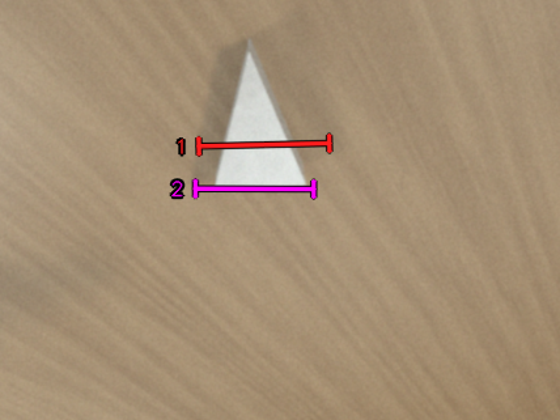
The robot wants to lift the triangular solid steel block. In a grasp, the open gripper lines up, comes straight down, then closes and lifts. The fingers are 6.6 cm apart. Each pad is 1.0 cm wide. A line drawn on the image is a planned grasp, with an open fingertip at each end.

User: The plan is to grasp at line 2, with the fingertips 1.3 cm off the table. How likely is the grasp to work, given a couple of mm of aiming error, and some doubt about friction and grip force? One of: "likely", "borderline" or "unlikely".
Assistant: unlikely
